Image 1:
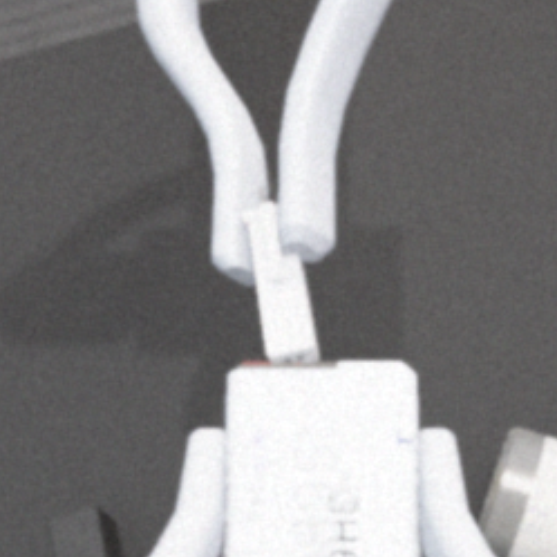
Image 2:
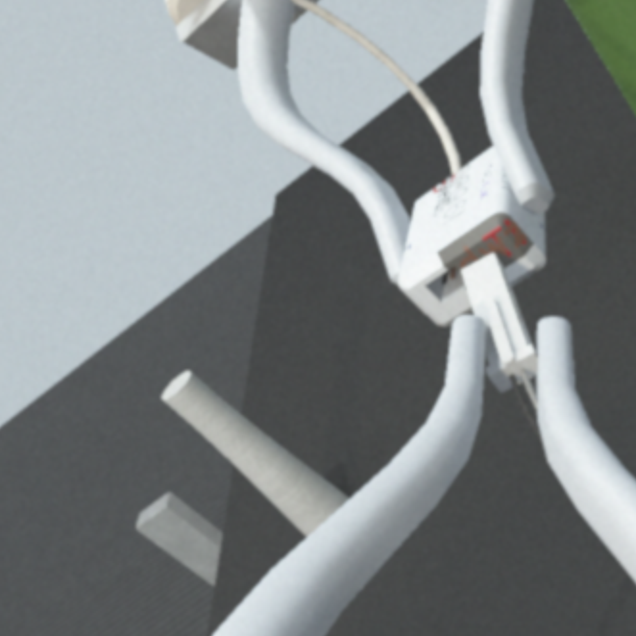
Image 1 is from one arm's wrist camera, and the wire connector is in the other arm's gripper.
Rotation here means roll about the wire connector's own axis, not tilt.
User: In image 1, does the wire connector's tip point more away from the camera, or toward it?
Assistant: toward
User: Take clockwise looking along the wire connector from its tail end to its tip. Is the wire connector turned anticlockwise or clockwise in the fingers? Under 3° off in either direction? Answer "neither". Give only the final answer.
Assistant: anticlockwise
